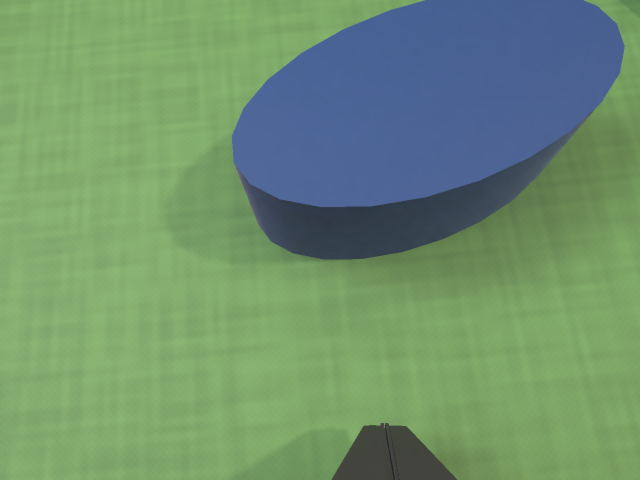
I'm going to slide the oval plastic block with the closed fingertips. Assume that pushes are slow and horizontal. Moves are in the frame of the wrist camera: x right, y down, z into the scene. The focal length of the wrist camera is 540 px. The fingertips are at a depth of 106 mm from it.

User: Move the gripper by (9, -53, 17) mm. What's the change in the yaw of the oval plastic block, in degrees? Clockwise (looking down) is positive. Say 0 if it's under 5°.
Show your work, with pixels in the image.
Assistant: The push goes from (384, 436) to (414, 179).
In the image, it goes mostly up.
The center of mass is at (418, 134). Projected to the push's height, it's at (416, 139).
The push's line passes through the center of mass.
Pushing up, through the center of mass, slides it with almost no turn.
Answer: 0

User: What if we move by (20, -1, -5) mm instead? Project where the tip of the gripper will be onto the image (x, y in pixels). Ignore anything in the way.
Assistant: (492, 441)

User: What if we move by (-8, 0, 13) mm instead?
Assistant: (339, 414)
